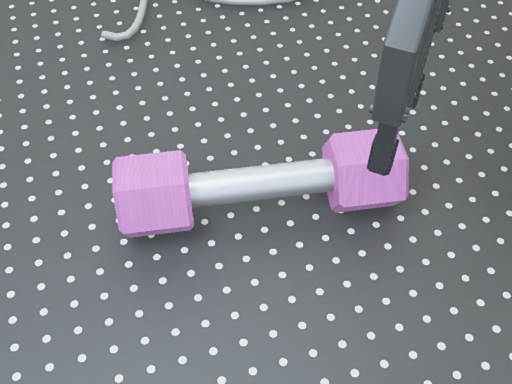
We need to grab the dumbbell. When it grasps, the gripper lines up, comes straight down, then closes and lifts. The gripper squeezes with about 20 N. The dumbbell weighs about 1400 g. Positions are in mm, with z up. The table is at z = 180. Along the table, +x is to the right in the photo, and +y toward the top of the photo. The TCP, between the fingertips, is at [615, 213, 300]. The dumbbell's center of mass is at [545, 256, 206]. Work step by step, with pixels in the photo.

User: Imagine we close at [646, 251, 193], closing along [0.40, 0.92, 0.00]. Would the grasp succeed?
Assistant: Open fingertips: [394, 223] and [410, 178]
Their height above the table: 13 mm
Way in: clear.
The fingers overlap it by 36 mm from their tips.
They meet a corner or a slope.
That's too steep for friction to hold.
Answer: No.
